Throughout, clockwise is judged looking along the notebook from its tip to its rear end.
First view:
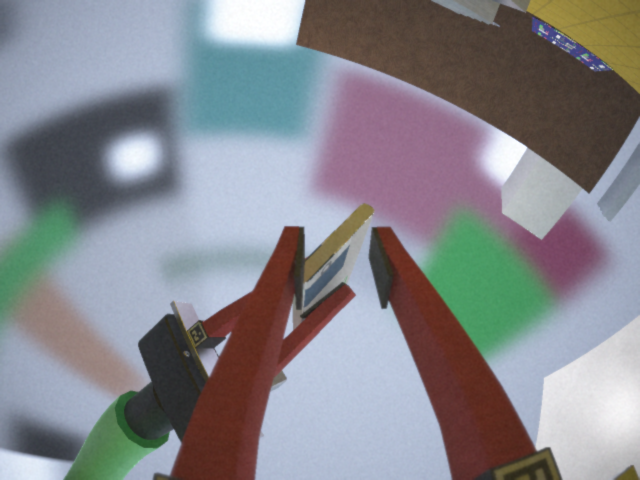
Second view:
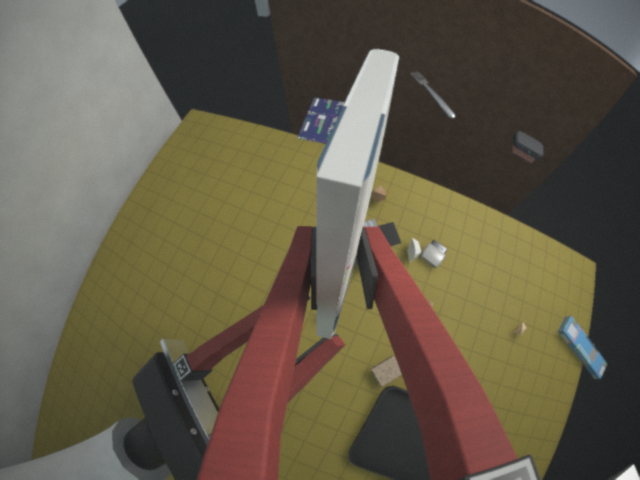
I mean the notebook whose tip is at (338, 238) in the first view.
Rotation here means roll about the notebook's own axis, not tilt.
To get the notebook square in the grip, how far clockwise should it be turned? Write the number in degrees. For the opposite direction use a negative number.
16.7
